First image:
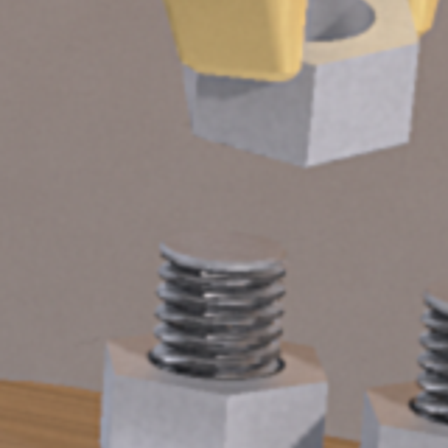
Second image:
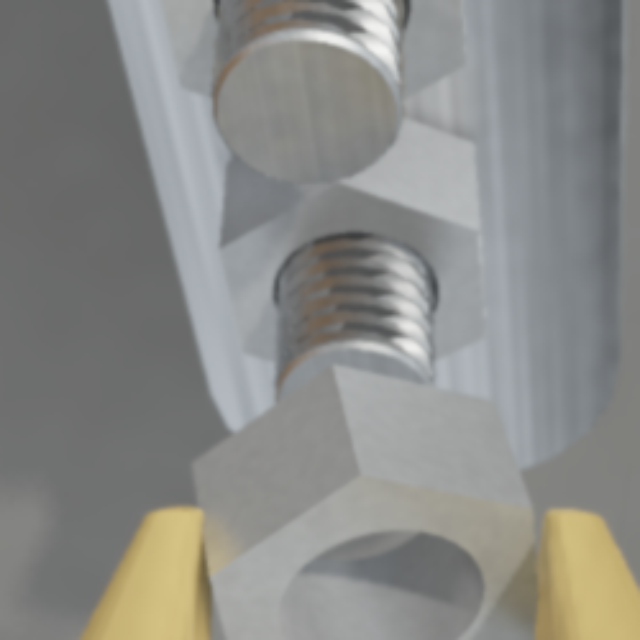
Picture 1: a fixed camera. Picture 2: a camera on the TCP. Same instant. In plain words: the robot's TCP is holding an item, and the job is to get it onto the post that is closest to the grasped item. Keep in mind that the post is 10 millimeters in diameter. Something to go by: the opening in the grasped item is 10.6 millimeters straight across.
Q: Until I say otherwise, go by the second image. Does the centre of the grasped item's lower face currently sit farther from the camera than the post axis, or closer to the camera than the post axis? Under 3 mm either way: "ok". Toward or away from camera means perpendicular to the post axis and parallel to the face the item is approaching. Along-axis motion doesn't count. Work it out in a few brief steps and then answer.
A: The second image: leading end at (353, 490), post at (354, 400)
The first image: leading end at (294, 113), post at (224, 245)
Let g be the gap along the axis, d the offset away from the second image's camera, and s the offset to the right in the second image
s ≈ 0.0 mm
In the second image it looks 4.8 mm out along the axis: 0.74 g + 0.67 d = 4.8
In the first image it looks 4.6 mm across the axis (right is positive): -0.86 d - 0.51 s = 4.6
Solving: g = 11.3 mm, d = -5.3 mm
Answer: closer
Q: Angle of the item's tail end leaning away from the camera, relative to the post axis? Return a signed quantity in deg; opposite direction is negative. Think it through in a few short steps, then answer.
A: If it were straight, the item would be seen about 51° from end-on
It's seen about 44° from end-on
Its tail end leans 51 - 44 = 7° closer to the camera, so its leading end points farther from the camera
Answer: -7
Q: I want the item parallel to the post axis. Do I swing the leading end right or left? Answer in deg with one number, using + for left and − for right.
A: -10
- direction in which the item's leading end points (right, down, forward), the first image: [-0.14, 0.88, 0.46]
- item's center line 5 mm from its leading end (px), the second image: (369, 556)
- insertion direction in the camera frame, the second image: [0.00, -0.79, 0.61]
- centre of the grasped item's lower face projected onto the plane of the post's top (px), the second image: (355, 338)
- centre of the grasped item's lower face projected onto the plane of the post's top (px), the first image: (284, 259)
